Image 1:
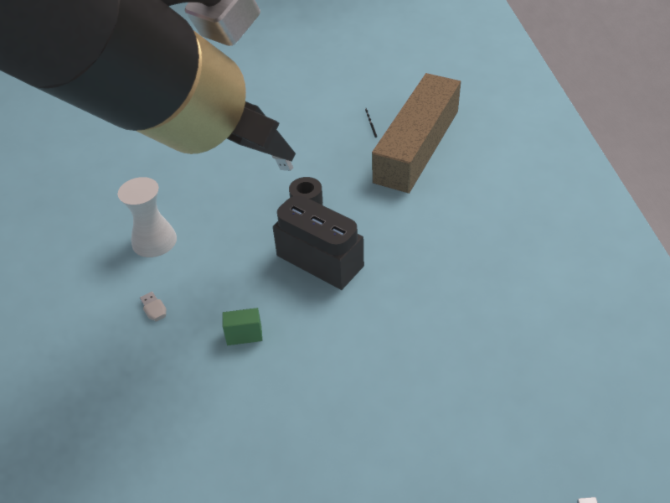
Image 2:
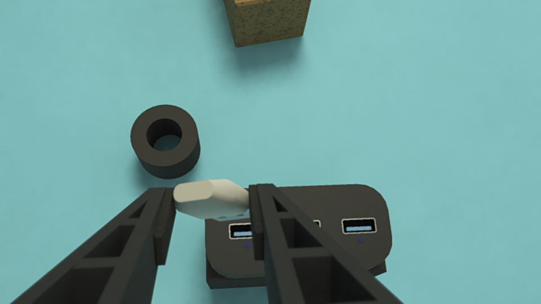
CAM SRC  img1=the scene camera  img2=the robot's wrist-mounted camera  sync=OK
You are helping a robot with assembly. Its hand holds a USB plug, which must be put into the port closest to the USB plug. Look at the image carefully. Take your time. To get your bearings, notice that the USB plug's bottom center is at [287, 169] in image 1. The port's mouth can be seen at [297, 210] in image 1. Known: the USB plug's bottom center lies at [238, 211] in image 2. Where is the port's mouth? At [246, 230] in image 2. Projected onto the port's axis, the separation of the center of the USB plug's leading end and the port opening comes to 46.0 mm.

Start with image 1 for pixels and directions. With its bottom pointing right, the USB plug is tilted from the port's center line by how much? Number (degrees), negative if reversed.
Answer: +17
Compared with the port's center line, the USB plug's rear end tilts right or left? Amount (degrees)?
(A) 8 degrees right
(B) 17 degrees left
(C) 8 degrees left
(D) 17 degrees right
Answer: B
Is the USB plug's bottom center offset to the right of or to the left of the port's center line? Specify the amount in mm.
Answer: left, 4.8 mm
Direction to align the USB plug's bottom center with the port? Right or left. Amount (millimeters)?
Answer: right, 4.8 mm
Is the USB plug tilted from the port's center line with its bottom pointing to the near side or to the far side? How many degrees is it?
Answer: near side, 14 degrees
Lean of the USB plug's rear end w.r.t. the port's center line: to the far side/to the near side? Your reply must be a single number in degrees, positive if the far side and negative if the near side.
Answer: +14
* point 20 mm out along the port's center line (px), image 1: [295, 192]
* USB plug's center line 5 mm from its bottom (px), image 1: [284, 163]
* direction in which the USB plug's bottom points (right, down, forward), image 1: [0.35, 0.76, 0.54]
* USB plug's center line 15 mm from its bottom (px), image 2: [217, 202]
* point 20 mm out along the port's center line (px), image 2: [248, 219]
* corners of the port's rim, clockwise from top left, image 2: [229, 224], [263, 223], [263, 236], [230, 238]
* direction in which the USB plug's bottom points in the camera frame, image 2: [0.30, 0.28, 0.91]
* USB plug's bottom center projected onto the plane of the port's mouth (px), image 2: [237, 239]
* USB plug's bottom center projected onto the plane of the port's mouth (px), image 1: [291, 210]
